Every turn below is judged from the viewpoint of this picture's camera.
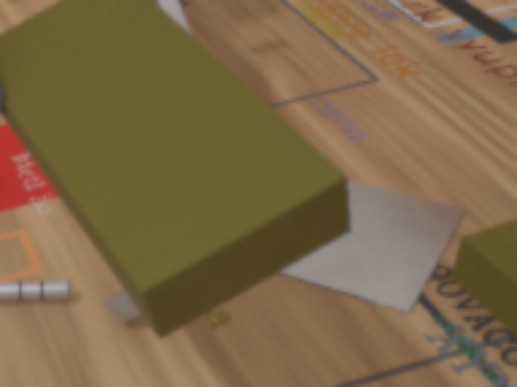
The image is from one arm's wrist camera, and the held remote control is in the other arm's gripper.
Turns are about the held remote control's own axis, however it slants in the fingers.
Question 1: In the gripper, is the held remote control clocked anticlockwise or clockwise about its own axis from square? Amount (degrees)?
anticlockwise, 16 degrees

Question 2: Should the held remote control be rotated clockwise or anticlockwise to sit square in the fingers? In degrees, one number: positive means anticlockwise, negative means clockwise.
-16
